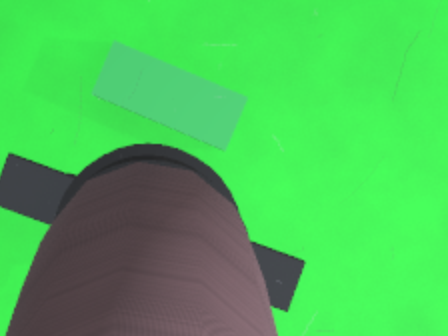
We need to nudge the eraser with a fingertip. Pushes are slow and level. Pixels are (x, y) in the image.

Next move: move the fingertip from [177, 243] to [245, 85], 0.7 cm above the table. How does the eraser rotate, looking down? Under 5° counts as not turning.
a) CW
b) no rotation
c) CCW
c
